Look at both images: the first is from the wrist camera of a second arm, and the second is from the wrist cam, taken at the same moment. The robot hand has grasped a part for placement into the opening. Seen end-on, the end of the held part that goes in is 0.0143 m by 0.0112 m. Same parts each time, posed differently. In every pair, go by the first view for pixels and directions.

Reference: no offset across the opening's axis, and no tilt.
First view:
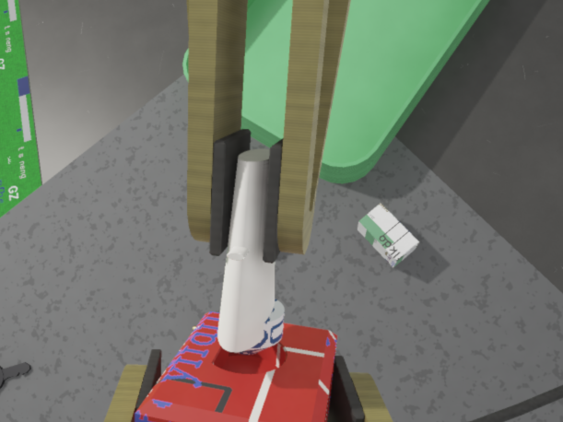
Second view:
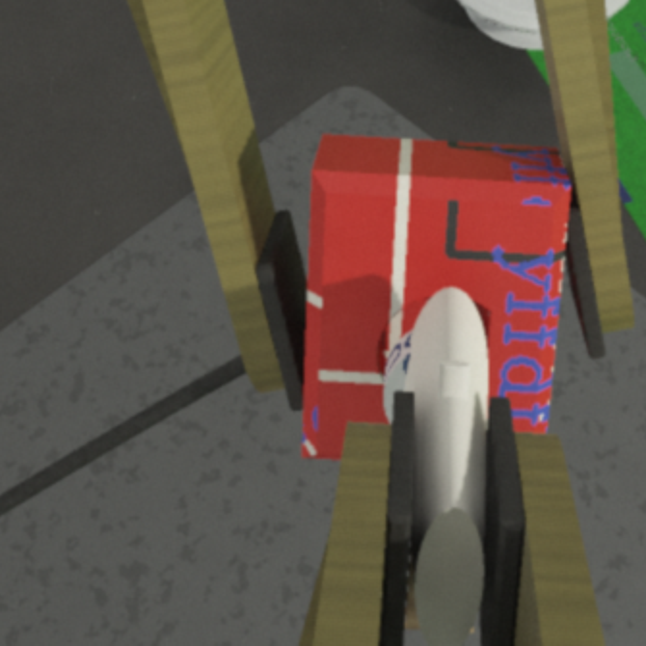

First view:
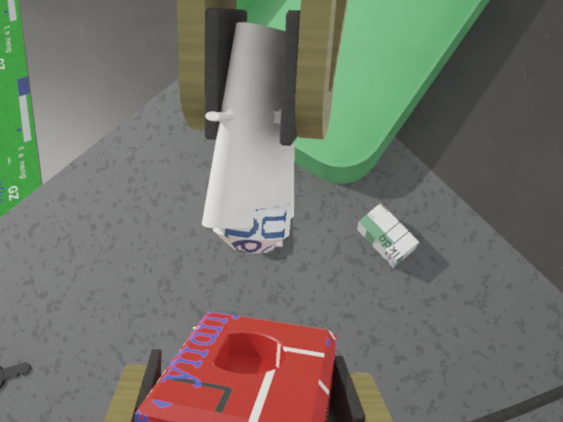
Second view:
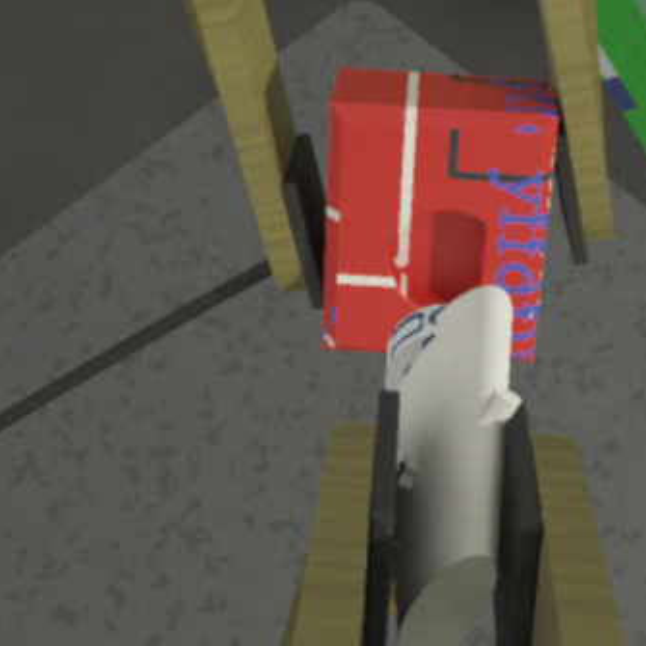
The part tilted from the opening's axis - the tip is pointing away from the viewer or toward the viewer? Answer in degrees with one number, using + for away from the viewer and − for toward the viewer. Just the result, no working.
-5
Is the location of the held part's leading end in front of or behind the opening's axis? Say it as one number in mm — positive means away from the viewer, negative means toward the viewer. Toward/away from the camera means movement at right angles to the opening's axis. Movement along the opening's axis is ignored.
-3.1
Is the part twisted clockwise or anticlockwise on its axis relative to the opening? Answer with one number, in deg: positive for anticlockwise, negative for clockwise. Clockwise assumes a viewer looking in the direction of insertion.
-24
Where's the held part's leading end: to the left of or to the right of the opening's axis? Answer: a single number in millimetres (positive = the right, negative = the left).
-0.5
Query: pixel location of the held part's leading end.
(249, 248)

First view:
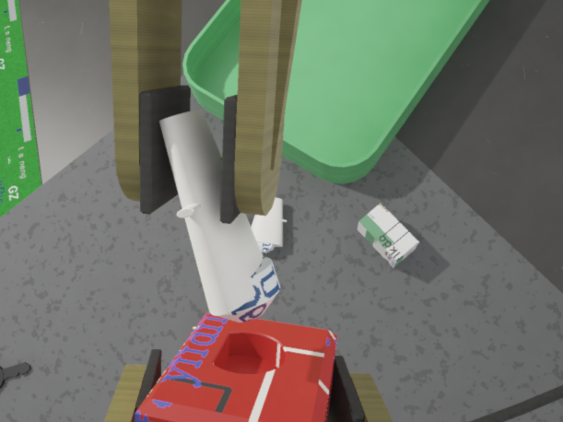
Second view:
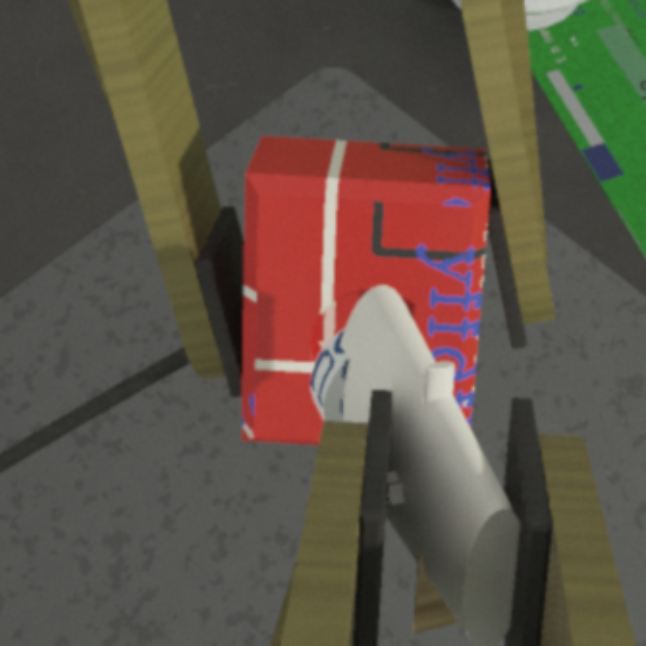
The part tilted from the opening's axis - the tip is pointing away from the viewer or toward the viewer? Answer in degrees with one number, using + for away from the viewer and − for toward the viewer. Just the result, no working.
-5
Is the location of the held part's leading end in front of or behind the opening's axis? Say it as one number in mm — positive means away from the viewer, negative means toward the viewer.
-4.8
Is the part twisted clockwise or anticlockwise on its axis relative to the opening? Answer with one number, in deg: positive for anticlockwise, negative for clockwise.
0
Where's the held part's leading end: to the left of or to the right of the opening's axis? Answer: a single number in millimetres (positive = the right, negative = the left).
+0.3
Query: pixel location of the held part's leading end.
(249, 314)

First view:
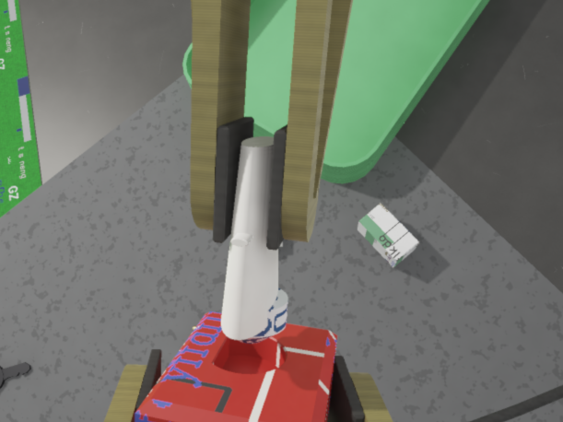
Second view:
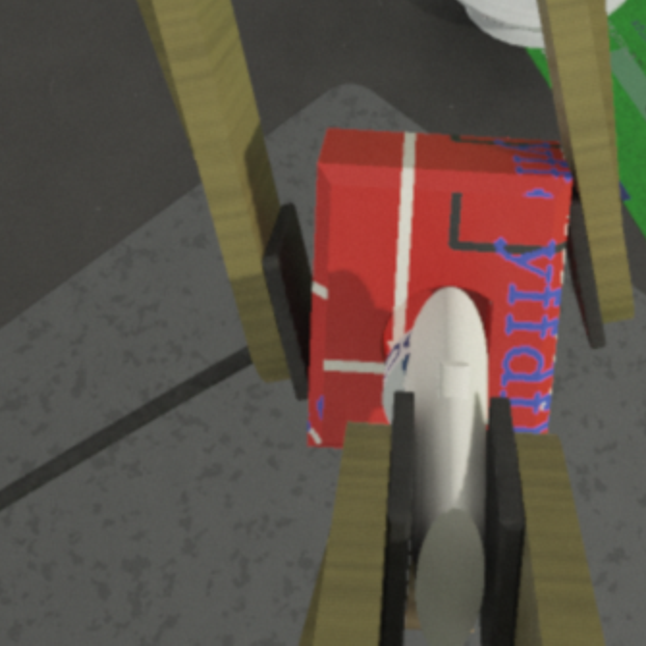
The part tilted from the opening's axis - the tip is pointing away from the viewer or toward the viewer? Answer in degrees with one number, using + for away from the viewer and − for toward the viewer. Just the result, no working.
0
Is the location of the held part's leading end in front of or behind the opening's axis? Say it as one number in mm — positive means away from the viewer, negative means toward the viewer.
-0.1
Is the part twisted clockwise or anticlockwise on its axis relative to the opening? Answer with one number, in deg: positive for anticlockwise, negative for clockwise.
0
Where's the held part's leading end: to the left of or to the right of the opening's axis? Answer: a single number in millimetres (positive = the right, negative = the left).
+0.6
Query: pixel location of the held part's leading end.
(249, 335)

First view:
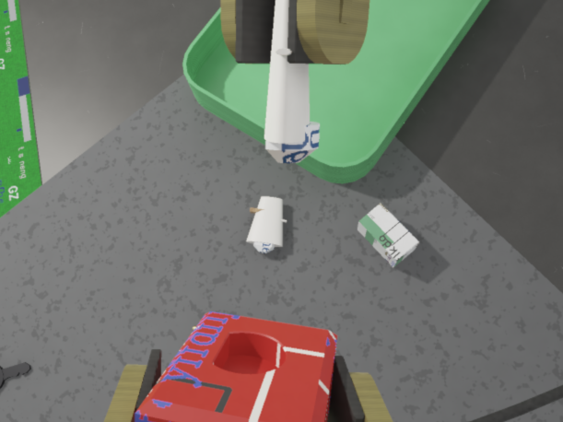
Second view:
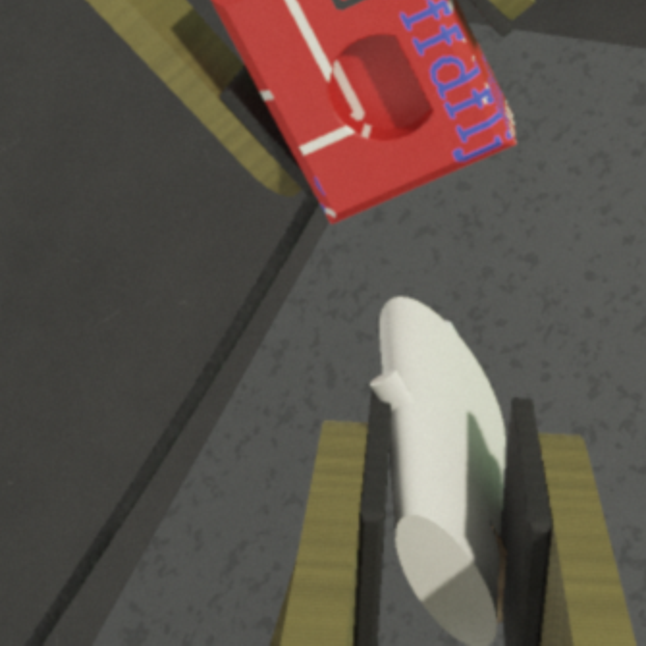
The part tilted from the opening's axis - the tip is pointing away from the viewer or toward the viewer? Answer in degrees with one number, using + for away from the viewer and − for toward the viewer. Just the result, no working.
-1
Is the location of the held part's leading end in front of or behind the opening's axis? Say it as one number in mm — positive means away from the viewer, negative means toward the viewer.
+25.6
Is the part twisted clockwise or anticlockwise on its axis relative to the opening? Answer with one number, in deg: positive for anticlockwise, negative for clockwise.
+3
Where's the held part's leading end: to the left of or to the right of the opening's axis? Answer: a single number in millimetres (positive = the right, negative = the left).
+6.1
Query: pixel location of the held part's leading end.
(286, 161)

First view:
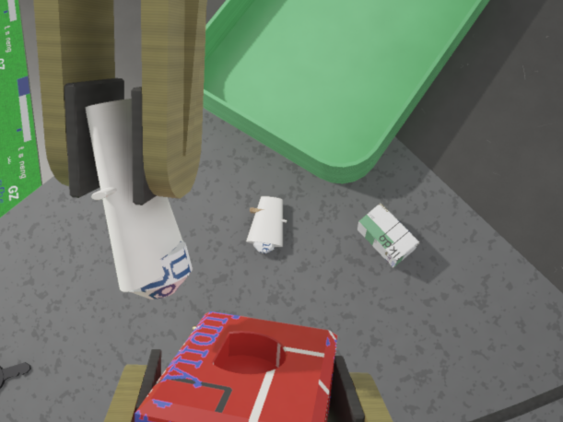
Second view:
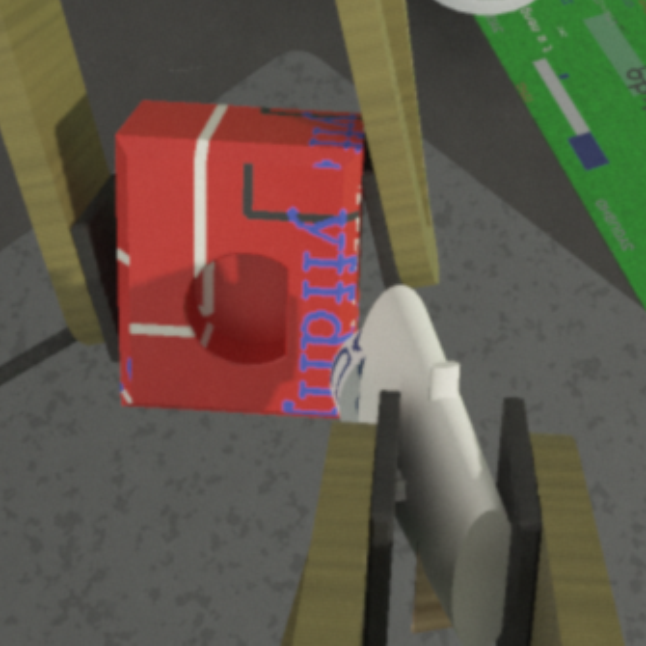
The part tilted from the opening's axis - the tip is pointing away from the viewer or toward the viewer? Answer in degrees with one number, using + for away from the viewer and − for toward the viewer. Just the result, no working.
-4
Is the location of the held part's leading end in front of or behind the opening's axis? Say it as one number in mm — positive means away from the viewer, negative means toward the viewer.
+4.8
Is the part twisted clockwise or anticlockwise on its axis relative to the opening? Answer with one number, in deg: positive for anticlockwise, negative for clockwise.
0
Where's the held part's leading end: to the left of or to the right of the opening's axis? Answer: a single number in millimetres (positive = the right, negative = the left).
-17.4
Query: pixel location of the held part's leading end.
(162, 292)
